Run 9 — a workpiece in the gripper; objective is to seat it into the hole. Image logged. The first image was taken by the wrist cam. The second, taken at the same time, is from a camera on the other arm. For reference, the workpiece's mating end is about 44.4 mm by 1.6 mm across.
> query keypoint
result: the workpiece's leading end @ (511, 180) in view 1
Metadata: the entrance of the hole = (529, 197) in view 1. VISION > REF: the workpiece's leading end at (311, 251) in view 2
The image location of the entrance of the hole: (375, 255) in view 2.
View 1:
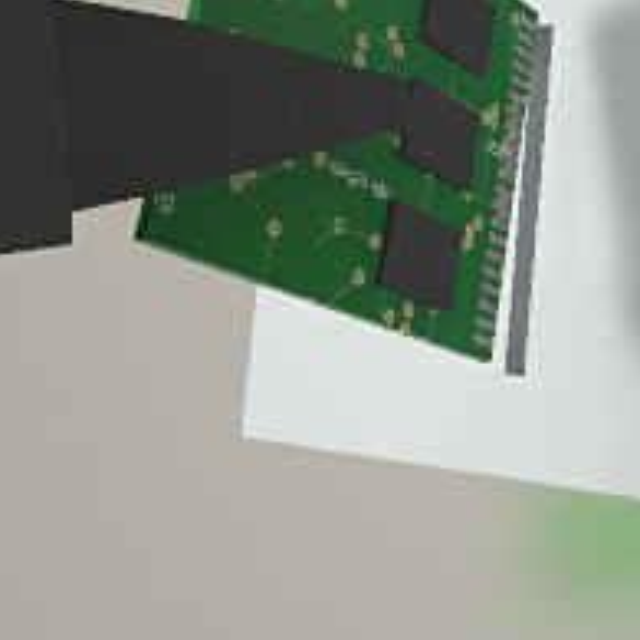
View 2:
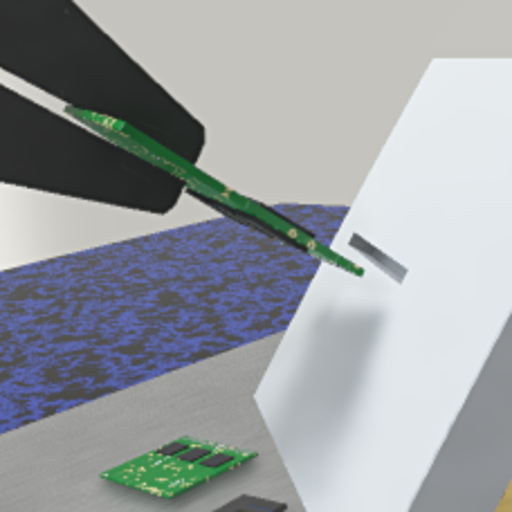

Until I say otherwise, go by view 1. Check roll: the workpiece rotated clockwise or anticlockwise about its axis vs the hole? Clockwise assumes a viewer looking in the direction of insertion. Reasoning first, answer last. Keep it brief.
Across its leading end, its midline runs from (486, 360) to (534, 16)
Matched to the hole, that would run from (470, 359) to (549, 15)
So it's rolled about 6° anticlockwise
So: Anticlockwise

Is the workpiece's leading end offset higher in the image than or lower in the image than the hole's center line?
Higher

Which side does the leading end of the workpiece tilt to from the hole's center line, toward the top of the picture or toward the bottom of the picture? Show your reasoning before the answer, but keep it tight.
Leading end at (511, 180)
50 mm back along its center line: (202, 7)
If it were straight, that would be at (201, 132)
The difference has a component of 126.6 px toward the top of the picture
At about 11.17 px/mm, that's 126.6 / 11.17 = 11.3 mm
Its back end leans asin(11.3 / 50) = 13° that way, so its leading end points toward the bottom of the picture
So: Down

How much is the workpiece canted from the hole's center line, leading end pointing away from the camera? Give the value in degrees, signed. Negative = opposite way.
-5

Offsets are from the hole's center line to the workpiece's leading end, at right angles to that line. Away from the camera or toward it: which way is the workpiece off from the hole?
toward
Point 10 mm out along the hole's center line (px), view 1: (486, 191)
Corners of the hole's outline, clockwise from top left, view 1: (534, 24), (554, 24), (524, 376), (504, 374)
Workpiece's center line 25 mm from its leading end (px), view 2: (207, 188)
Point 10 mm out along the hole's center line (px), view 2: (331, 232)
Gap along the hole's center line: 12.2 mm
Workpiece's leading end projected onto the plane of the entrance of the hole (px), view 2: (364, 279)
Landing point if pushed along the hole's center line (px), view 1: (563, 187)

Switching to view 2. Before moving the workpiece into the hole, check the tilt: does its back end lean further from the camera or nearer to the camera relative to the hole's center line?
Nearer

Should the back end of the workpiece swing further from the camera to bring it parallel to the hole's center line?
Yes
